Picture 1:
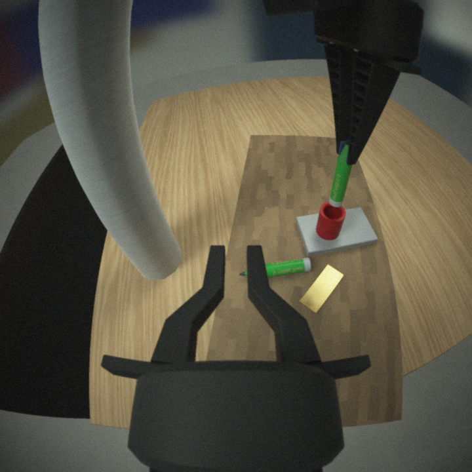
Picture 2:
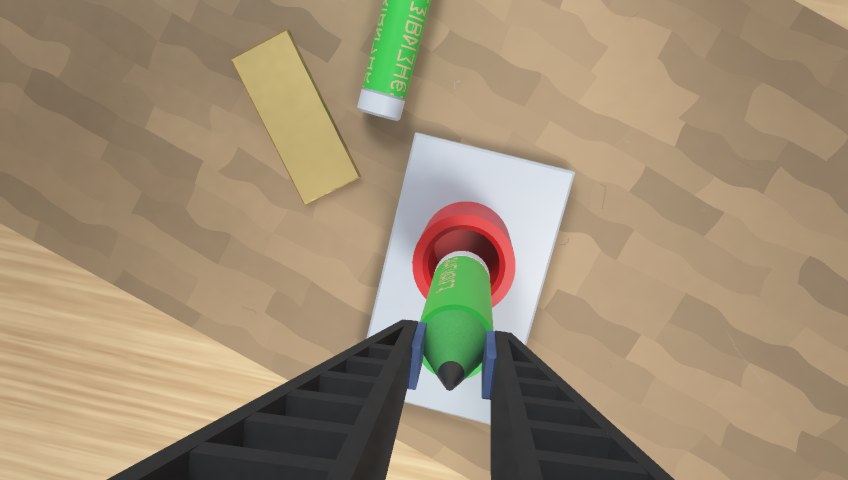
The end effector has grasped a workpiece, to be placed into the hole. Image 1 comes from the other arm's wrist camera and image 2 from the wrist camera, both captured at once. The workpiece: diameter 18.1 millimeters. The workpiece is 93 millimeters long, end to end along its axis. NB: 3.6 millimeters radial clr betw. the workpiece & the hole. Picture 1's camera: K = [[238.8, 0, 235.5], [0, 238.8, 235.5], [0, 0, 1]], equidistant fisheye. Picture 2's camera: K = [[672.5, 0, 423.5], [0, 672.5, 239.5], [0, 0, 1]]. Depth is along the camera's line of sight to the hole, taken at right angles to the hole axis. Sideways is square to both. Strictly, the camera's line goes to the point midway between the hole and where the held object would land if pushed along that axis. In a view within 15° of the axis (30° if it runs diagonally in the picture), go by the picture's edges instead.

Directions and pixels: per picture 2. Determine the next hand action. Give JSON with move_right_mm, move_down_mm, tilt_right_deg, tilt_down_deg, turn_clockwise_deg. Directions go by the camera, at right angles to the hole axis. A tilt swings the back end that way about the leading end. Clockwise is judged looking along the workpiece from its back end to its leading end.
{"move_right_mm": 0.1, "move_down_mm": -0.4, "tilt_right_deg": 0, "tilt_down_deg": 0, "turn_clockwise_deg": 0}
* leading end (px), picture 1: (335, 202)
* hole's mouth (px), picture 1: (333, 211)
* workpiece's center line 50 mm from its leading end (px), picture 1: (342, 171)
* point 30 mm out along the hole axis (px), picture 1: (337, 194)
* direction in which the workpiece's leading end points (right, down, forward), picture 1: [0.12, 0.60, 0.79]
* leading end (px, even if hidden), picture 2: (461, 277)
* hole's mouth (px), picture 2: (463, 265)
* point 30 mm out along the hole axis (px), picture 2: (461, 286)
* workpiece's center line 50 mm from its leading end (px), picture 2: (457, 321)
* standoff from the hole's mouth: 16 mm
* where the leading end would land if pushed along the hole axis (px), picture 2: (463, 267)
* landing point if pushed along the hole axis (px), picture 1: (333, 211)
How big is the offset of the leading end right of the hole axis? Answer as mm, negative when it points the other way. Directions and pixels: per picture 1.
0
